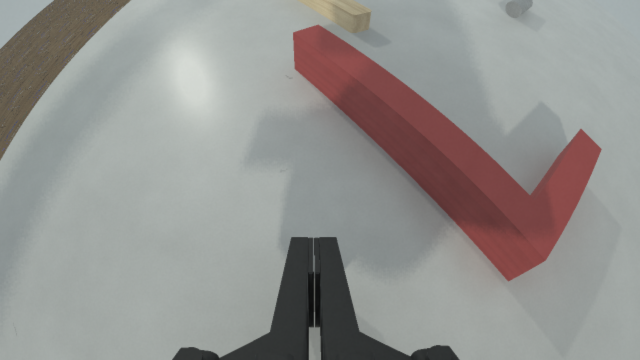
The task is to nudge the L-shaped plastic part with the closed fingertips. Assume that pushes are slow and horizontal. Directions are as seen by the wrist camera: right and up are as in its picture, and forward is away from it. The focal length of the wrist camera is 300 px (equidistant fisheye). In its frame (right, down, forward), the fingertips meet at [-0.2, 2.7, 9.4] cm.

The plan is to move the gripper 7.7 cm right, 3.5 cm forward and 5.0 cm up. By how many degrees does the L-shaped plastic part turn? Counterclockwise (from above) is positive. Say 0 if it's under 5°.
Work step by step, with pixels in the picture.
The push goes from [314, 264] to [477, 132].
In the picture, it goes mostly right.
The center of mass is at [462, 146].
The push's line passes through the center of mass.
Pushing right, through the center of mass, slides it with almost no turn.
Answer: 0

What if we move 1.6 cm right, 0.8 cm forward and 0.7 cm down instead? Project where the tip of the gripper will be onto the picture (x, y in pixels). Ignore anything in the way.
[359, 277]

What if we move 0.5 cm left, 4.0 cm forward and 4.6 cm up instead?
[305, 138]

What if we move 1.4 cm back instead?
[313, 279]

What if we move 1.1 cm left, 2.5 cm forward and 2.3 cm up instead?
[288, 190]

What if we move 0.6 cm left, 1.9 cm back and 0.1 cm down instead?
[288, 287]

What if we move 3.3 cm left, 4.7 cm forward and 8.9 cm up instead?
[251, 58]
